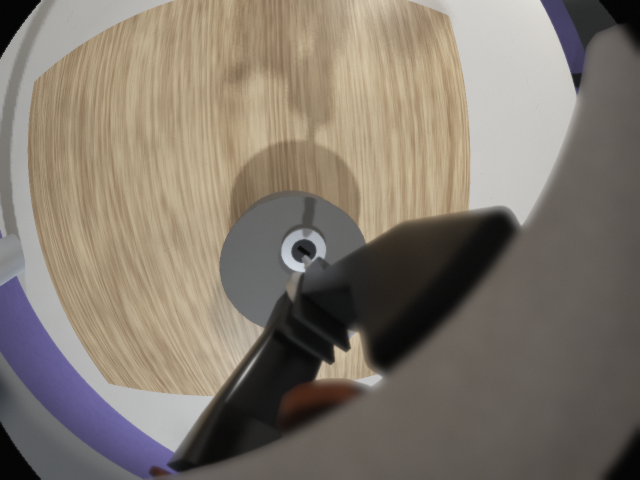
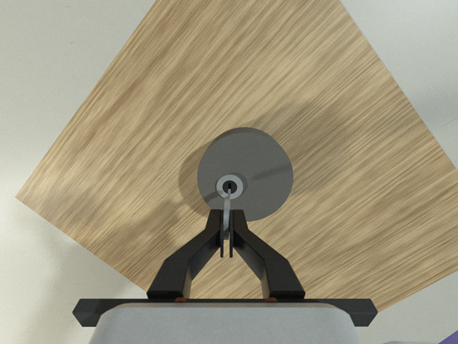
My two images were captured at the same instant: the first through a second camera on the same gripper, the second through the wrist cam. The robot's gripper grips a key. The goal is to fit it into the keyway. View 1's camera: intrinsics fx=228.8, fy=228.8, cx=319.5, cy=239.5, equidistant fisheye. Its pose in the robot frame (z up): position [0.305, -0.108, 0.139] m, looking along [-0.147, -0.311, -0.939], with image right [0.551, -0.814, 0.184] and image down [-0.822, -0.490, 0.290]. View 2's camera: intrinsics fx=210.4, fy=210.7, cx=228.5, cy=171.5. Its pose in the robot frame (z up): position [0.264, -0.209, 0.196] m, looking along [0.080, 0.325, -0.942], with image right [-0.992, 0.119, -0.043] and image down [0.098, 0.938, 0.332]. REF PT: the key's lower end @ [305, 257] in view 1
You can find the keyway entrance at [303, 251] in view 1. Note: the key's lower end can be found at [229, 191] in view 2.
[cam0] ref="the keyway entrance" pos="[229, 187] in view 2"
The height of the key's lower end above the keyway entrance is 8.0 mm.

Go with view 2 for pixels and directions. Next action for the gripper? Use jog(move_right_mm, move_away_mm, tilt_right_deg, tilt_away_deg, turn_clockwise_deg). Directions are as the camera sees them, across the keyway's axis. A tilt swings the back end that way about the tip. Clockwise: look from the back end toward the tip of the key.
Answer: jog(-0.1, 0.0, 0, 0, 0)
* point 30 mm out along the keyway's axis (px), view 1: [313, 278]
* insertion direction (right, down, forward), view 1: [-0.18, -0.29, 0.94]
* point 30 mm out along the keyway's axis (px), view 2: [228, 204]
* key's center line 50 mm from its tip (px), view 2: [226, 226]
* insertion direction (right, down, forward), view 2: [0.04, -0.33, 0.94]
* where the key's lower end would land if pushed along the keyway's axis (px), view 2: [229, 187]
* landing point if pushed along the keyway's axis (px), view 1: [303, 251]
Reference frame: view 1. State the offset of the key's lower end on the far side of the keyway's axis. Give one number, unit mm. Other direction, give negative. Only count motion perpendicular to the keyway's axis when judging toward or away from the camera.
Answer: 0.1
